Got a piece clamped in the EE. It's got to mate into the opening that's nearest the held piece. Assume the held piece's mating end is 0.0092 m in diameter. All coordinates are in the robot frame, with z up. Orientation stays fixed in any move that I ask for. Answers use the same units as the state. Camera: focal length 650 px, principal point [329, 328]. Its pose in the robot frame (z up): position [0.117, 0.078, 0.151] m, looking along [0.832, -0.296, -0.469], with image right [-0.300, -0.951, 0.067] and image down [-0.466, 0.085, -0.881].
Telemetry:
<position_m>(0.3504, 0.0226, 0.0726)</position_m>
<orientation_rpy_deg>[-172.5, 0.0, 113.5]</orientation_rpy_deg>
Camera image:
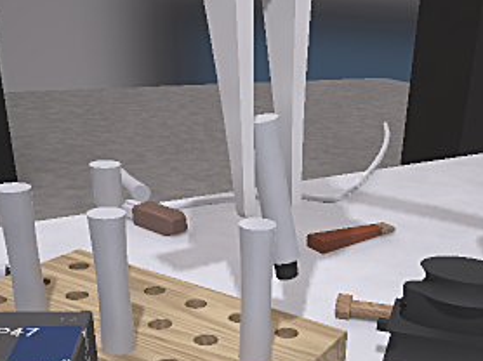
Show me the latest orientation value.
[-172.5, 0.0, 113.5]
